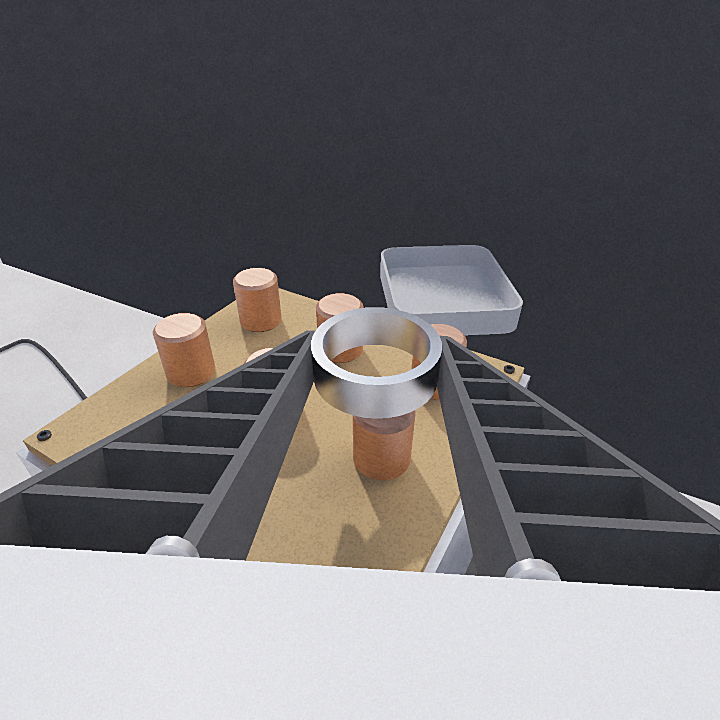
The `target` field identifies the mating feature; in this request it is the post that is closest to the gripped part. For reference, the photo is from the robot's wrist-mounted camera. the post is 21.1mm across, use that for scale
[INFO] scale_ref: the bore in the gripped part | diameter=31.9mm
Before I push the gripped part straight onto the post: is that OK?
Yes. It's lined up and straight, so slide it straight on.
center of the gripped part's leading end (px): (375,375)
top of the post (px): (384,408)
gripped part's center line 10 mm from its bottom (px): (376,349)
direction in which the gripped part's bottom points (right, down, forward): [0.00, 0.79, 0.62]
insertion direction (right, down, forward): [0.00, 0.79, 0.62]
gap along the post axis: 15.9 mm
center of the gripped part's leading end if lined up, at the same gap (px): (385,371)
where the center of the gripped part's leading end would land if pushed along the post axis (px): (374,412)
